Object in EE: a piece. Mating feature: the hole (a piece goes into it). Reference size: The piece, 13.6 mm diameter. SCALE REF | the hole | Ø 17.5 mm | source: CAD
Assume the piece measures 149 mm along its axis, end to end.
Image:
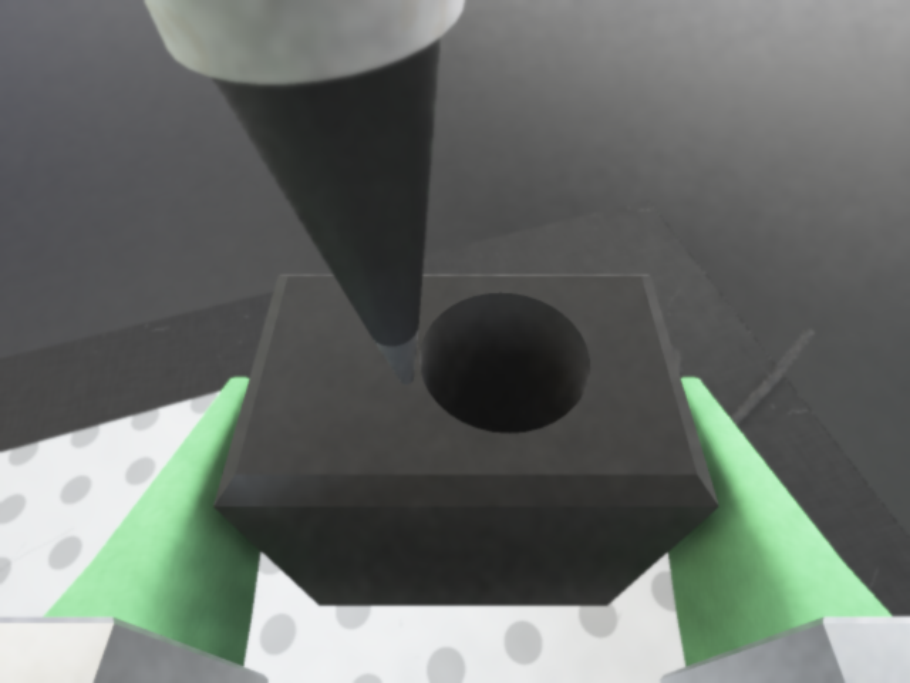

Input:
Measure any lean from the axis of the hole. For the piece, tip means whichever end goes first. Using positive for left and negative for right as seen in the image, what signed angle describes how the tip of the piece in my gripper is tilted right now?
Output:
-3°
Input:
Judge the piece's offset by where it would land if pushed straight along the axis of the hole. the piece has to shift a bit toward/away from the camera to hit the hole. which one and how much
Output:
away, 4 mm
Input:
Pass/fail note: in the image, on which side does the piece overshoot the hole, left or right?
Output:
Left
